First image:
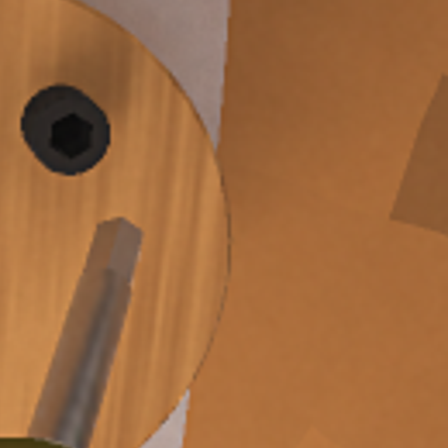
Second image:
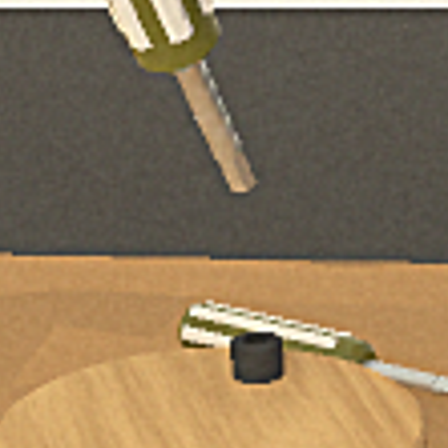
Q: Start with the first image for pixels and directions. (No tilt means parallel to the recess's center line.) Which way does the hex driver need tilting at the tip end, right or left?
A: Left
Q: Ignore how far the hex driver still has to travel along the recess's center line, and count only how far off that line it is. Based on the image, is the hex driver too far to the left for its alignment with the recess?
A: Yes
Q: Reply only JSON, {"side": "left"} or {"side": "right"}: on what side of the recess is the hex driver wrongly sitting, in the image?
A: {"side": "left"}
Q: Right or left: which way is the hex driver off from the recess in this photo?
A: It's off to the left.
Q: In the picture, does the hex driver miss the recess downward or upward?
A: It misses downward in the picture.
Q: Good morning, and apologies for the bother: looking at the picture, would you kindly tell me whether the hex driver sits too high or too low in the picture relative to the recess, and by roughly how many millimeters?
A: Too low, by 3.2 mm
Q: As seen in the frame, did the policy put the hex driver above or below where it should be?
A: Below
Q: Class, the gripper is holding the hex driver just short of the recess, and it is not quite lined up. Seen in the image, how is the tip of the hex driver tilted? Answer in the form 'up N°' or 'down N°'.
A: up 20.6°
